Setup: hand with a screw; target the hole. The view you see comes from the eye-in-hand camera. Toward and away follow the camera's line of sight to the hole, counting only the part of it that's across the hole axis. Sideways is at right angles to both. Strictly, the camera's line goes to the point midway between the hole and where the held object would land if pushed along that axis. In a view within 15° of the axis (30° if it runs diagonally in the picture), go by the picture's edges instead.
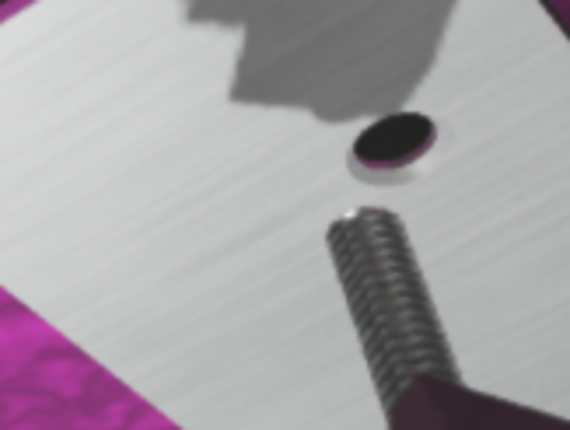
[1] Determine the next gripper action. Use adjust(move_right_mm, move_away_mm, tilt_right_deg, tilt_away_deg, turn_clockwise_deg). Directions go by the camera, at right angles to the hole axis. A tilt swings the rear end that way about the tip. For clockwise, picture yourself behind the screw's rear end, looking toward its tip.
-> adjust(6.9, 6.7, 5, -1, 0)
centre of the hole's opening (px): (399, 149)
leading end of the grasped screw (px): (363, 228)
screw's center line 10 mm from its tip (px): (396, 320)
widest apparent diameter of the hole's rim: 87 px
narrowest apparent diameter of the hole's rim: 54 px
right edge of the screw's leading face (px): (401, 217)
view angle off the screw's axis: 57 deg
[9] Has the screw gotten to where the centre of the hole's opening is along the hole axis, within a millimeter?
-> no
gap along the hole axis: 11.6 mm
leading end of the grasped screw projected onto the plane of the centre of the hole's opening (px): (320, 138)
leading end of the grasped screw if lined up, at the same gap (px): (447, 240)
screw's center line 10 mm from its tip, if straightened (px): (405, 316)
